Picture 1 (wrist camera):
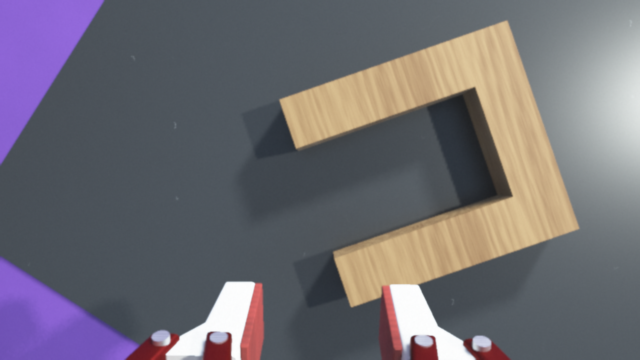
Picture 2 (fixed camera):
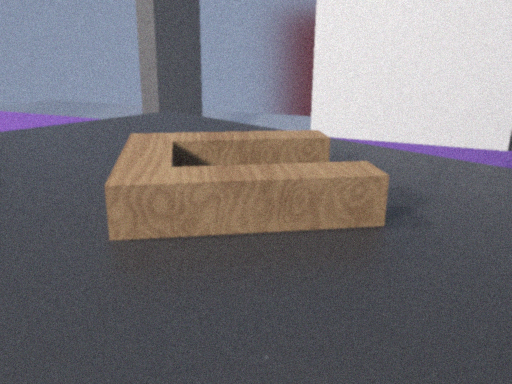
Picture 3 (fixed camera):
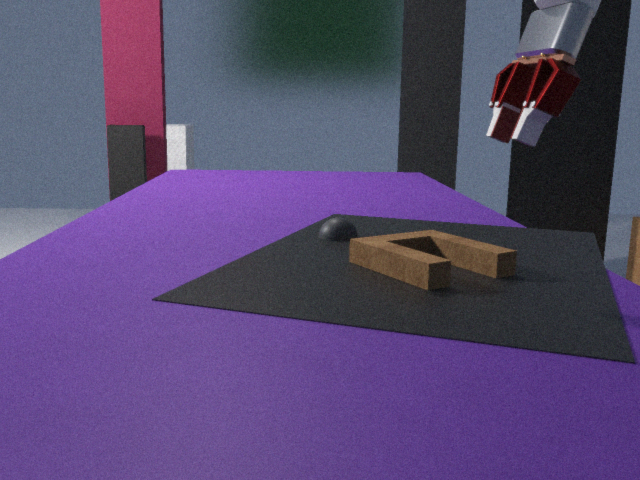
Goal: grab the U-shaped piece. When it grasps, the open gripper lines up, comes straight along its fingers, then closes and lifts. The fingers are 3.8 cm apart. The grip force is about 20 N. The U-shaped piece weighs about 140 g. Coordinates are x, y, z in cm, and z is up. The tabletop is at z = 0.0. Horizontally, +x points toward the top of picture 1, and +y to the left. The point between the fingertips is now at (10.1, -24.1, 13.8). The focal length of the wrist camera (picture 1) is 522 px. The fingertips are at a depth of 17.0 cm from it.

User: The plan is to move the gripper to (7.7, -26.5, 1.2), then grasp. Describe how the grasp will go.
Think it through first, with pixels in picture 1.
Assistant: Open fingertips: (330, 297) and (397, 298)
Their height above the table: 1.2 cm
Way in: a finger hits the U-shaped piece at (399, 286).
Answer: A finger hits the U-shaped piece on the way in.
